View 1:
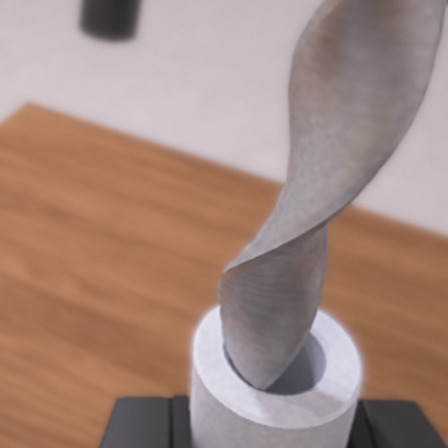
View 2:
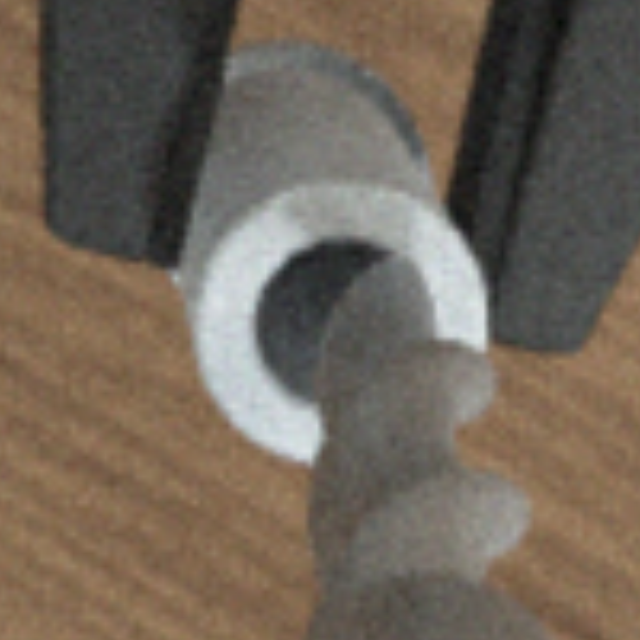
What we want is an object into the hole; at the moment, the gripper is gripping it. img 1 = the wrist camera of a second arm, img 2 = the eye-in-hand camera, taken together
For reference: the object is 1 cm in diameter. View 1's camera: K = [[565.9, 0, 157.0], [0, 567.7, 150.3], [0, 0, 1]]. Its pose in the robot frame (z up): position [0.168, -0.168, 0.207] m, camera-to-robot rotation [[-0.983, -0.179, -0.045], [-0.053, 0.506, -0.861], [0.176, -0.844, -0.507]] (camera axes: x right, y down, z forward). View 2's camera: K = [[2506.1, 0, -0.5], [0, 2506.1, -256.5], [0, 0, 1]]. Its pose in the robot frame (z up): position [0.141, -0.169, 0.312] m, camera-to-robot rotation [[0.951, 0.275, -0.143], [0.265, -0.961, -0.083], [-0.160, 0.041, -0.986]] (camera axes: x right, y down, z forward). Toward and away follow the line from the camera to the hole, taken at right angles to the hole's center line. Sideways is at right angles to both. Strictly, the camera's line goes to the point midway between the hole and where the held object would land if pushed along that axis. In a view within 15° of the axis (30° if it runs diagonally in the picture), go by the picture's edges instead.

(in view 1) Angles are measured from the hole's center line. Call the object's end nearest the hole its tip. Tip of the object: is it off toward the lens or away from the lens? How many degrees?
Away from the lens, 3°

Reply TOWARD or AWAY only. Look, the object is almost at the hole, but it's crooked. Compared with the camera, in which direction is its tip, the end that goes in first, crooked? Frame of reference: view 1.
AWAY

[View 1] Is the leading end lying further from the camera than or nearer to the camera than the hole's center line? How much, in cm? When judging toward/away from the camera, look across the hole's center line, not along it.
0.13 cm nearer
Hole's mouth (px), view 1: [276, 350]
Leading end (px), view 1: [245, 347]
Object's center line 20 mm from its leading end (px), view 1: [304, 202]
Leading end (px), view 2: [400, 336]
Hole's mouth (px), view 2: [341, 326]
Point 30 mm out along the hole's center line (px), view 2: [428, 539]
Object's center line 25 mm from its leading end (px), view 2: [410, 445]
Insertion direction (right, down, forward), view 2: [-0.01, -0.11, 0.99]
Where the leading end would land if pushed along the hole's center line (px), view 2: [397, 330]
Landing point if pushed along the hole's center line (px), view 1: [245, 353]
